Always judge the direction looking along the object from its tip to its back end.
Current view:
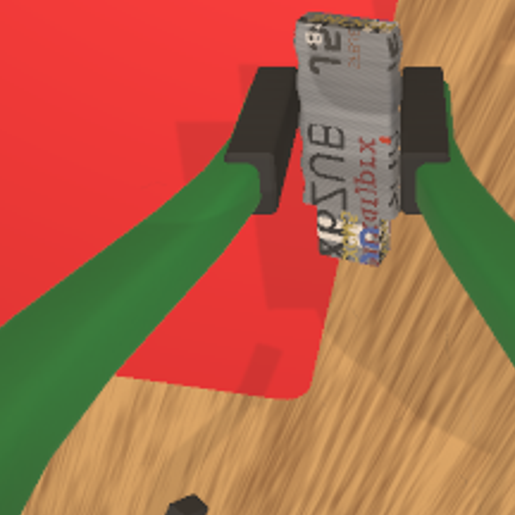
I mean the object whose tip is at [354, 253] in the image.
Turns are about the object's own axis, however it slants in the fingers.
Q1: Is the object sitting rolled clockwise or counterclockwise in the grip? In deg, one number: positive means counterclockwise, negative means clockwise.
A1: +20
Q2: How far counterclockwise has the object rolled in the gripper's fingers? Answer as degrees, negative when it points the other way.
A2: +20
